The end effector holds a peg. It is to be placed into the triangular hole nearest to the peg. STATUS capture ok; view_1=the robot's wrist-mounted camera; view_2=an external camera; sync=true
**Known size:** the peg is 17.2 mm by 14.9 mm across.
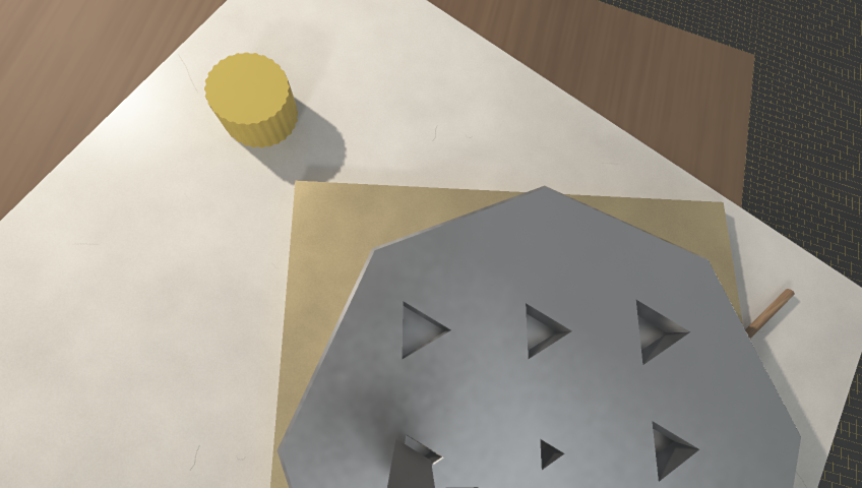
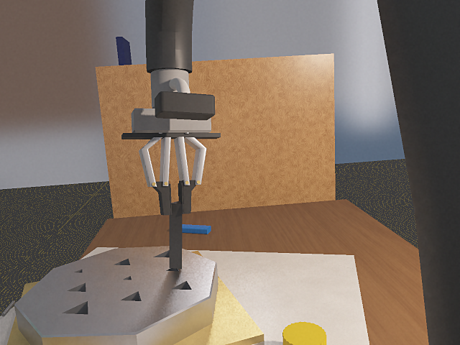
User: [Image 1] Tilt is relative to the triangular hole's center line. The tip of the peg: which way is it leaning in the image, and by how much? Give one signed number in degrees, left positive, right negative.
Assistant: -5°
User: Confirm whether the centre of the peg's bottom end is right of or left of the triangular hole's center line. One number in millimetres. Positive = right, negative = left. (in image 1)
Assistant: -4.6
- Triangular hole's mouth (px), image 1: (417, 458)
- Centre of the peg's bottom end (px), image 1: (407, 460)
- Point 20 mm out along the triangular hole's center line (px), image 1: (423, 471)
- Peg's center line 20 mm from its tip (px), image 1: (406, 475)
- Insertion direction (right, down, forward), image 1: [-0.13, 0.23, 0.97]
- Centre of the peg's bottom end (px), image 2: (176, 267)
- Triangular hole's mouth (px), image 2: (173, 269)
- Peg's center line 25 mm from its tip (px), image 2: (176, 248)
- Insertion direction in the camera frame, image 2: [0.06, 0.98, 0.19]
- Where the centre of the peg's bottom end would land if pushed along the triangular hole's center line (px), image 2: (176, 268)
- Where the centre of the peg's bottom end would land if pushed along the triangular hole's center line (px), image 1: (407, 459)
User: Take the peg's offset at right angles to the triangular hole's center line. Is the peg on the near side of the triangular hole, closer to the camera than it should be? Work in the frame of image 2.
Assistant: No
